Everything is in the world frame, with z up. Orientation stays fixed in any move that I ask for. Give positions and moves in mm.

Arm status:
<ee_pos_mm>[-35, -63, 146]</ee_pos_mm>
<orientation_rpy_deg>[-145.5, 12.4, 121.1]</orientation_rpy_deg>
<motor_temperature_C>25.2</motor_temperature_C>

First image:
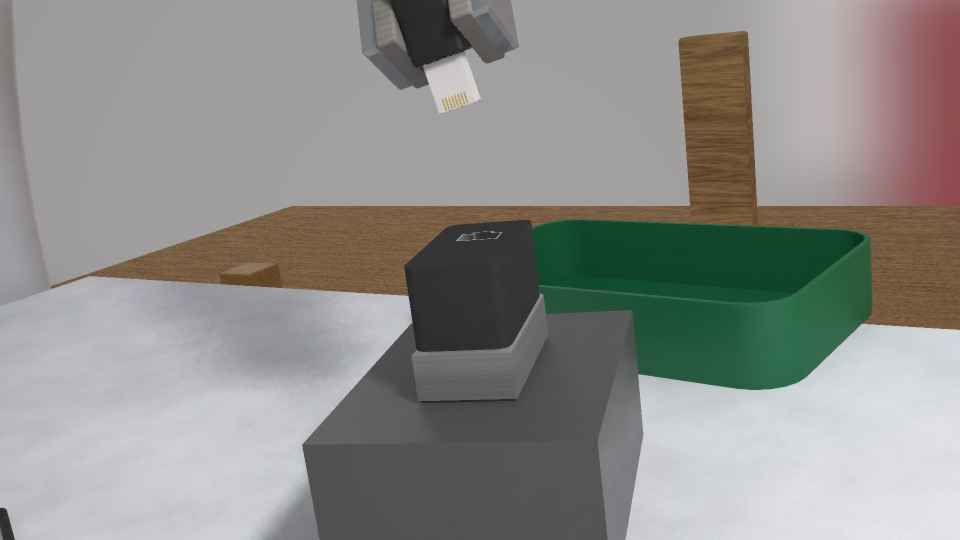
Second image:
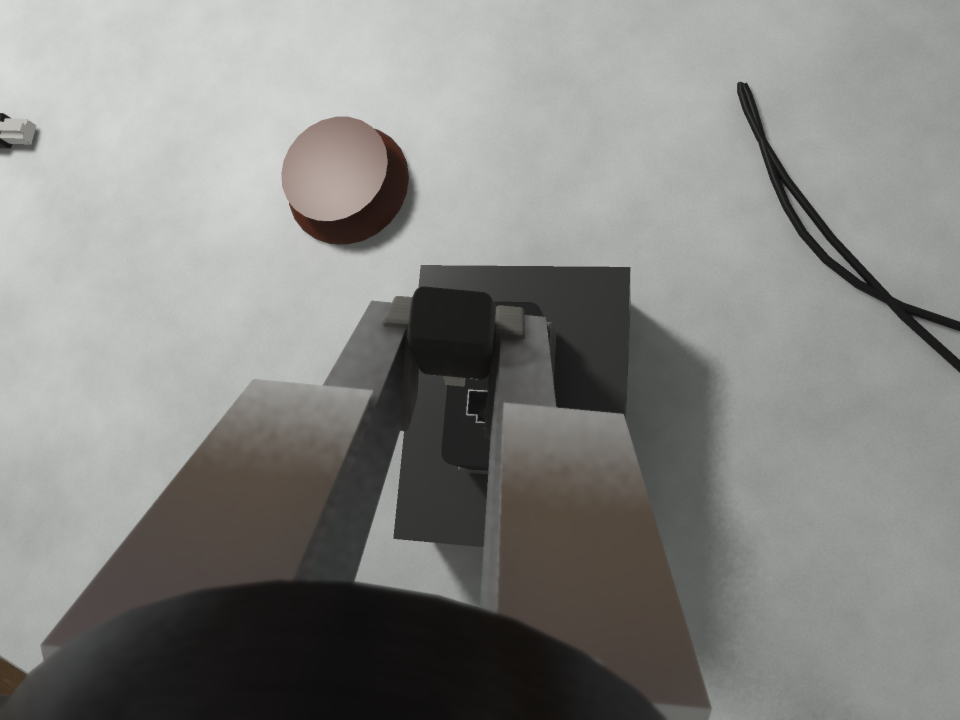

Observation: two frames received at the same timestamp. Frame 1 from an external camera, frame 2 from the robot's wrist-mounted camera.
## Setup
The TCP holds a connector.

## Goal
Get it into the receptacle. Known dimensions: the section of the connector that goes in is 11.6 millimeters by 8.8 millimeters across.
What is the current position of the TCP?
[-35, -63, 146]
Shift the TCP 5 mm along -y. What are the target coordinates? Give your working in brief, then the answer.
Now at [-35, -63, 146]
Move by [0, -5, 0]
x: -35 + 0 = -35
y: -63 - 5 = -68
z: 146 + 0 = 146
So: [-35, -68, 146]
